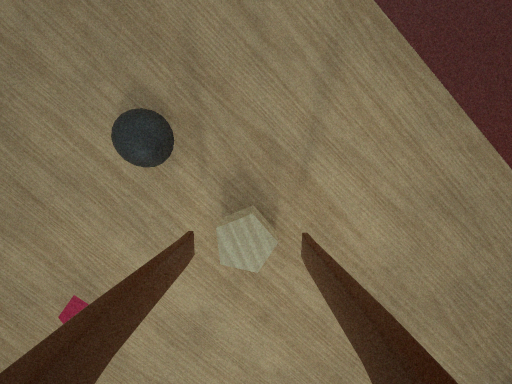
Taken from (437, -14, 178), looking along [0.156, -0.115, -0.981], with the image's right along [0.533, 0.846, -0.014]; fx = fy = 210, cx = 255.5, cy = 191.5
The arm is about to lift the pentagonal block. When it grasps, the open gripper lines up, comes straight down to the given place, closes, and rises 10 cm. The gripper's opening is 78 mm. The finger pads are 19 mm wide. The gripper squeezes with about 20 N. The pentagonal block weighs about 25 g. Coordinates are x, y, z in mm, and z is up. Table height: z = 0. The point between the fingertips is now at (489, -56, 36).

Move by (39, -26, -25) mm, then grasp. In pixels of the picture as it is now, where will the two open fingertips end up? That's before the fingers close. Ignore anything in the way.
(204, 279) and (292, 281)

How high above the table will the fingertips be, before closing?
11 mm

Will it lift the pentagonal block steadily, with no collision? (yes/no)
no

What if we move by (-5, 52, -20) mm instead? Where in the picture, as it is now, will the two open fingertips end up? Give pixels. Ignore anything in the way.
(250, 194) and (350, 195)

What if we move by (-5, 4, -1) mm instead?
(195, 235) and (302, 236)

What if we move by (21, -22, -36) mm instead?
(200, 256) and (284, 257)

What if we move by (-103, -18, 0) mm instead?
(82, 132) and (199, 133)
